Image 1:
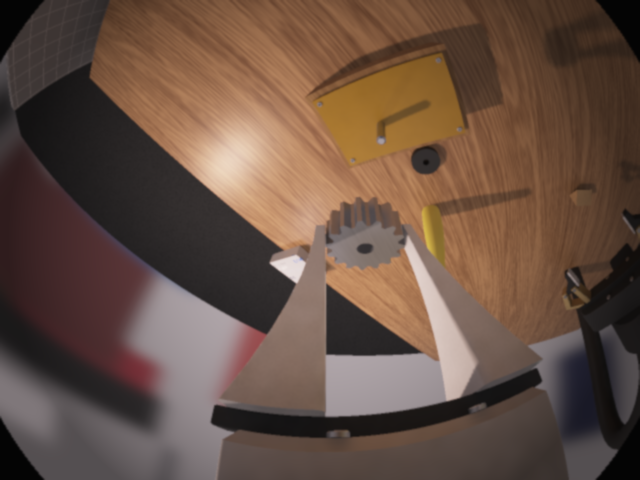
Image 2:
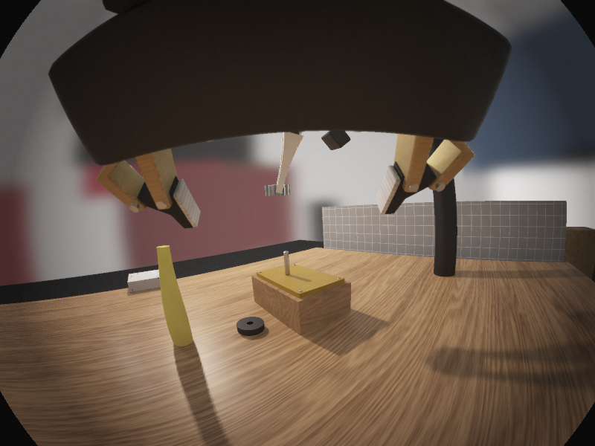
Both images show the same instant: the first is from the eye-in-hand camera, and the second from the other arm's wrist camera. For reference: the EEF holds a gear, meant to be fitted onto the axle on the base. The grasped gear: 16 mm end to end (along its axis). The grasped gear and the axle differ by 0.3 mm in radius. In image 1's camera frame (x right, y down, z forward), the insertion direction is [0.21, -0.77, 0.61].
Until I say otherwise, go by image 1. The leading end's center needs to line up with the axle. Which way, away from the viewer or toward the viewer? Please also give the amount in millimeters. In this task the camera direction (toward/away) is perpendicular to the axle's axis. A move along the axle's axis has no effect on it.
7.0 mm toward
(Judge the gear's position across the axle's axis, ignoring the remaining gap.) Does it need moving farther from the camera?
No.
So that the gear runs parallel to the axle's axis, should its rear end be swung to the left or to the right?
left
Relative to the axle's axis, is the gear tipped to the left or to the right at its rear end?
right
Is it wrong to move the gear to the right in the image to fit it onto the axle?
No
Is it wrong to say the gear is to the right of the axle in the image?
Yes
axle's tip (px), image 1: (381, 141)
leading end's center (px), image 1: (363, 224)
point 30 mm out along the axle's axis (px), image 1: (381, 159)
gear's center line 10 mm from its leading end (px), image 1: (364, 239)
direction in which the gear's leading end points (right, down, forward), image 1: [0.07, -0.78, 0.62]
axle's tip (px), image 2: (285, 251)
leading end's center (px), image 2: (277, 194)
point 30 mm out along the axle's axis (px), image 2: (284, 232)
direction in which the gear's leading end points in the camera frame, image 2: [0.04, 0.98, 0.21]
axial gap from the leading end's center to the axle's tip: 88.3 mm
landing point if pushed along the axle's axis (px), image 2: (280, 250)
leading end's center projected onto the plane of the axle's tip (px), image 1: (370, 148)
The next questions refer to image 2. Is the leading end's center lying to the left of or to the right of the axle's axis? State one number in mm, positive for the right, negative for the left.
-7.8
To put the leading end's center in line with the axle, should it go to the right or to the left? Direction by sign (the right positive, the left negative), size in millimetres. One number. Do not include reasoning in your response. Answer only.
+7.8
